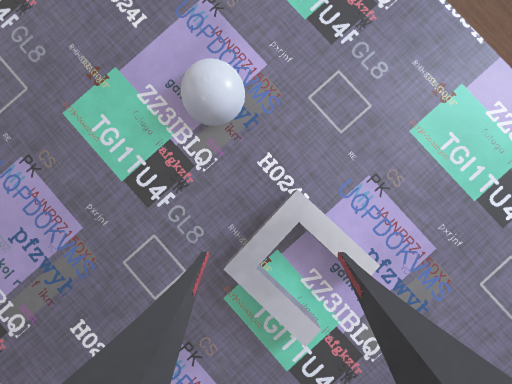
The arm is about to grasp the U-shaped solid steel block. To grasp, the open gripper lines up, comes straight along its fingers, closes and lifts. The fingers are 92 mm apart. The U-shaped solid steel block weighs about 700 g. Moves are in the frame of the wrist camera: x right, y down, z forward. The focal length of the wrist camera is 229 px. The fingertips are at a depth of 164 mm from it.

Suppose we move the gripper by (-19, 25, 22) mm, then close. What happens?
The fingers miss it, and close on air.
